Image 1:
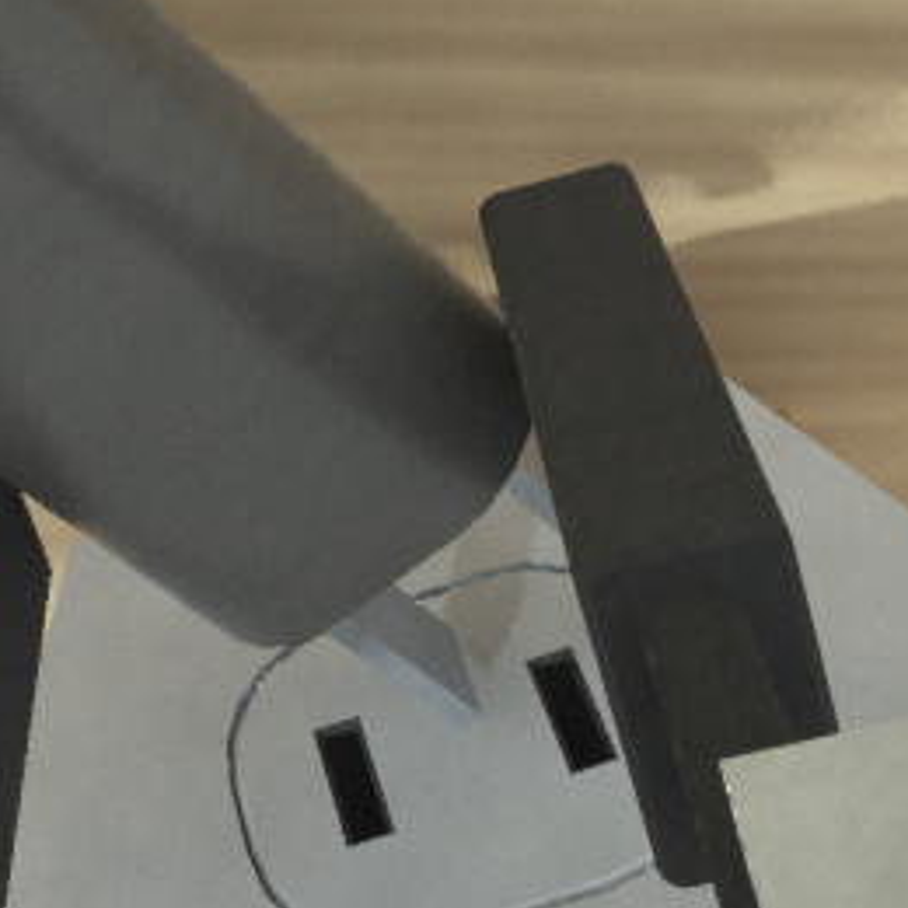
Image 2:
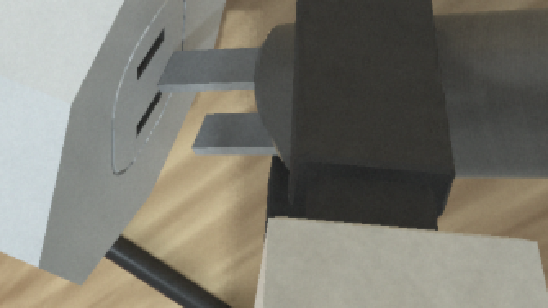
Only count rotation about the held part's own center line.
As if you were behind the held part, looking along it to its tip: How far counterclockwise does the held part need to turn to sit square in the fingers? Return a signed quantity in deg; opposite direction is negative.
-6

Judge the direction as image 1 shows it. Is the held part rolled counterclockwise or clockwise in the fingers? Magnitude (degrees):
counterclockwise, 6°

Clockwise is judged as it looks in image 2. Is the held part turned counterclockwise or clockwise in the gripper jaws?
counterclockwise

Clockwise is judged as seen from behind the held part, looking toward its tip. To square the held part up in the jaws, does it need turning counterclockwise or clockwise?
clockwise
